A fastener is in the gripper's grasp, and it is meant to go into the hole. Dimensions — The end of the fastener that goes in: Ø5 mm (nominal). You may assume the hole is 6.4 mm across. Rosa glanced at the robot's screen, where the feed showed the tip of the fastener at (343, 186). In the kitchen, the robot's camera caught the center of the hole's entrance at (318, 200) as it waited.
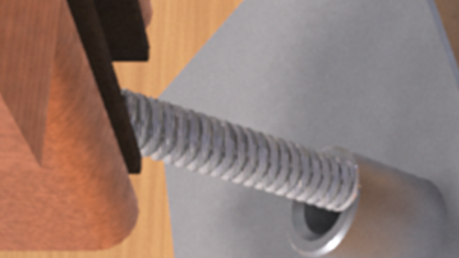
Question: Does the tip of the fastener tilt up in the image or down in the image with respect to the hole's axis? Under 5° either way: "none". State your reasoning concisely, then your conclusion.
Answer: Tip at (343, 186)
20 mm back along its center line: (156, 129)
If it were straight, that would be at (158, 121)
The difference has a component of 8.9 px down in the image
At about 12.4 px/mm, that's 8.9 / 12.4 = 0.7 mm
Its tail end leans asin(0.7 / 20) = 2° that way, so its tip points up in the image
=> none
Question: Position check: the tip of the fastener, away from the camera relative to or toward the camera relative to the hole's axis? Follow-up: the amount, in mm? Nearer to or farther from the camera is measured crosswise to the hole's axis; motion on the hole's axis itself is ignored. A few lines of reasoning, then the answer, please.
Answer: Tip at (343, 186), hole at (318, 200)
Gap along the axis ≈ 0.2 mm
Pushed straight in, it lands at (345, 186)
Its miss has a component of 21.7 px toward the camera
Scale that way ≈ 6.44 px/mm
Offset = 21.7 / 6.44 = 3.4 mm
=> toward, 3.4 mm
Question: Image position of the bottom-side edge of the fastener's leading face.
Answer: (336, 211)
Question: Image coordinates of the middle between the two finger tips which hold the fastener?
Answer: (17, 109)
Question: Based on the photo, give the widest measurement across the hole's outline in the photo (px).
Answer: 66 px
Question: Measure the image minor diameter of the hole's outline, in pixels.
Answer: 39 px
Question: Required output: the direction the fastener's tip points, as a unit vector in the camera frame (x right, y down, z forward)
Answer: [0.79, 0.22, 0.58]
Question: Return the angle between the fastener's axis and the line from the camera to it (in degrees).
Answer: 52°
